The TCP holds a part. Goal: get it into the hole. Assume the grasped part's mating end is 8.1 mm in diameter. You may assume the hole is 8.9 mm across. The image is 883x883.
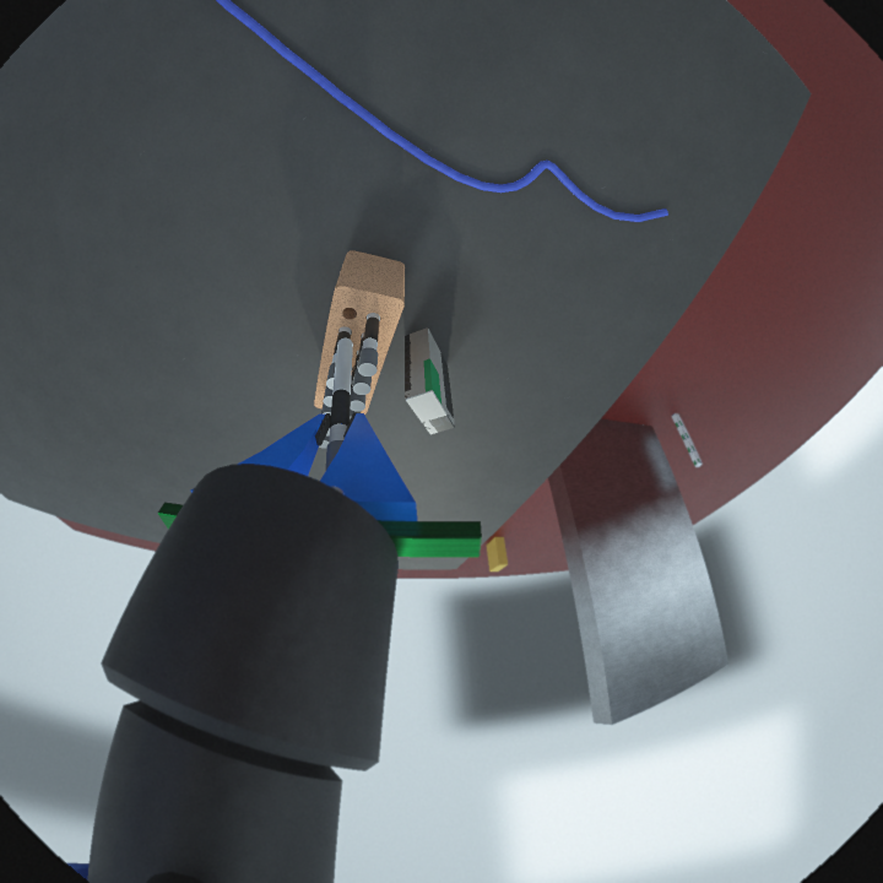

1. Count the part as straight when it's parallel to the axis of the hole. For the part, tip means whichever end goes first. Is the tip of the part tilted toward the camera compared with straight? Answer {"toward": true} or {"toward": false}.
{"toward": false}

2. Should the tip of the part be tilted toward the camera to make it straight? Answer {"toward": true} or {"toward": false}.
{"toward": true}

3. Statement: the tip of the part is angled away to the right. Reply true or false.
false

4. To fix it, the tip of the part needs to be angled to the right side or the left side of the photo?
It needs to be angled to the right side.

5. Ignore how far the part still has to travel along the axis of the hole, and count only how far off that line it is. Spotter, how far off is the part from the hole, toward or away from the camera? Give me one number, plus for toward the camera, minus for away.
+3.5 mm

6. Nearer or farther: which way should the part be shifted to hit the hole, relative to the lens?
Farther
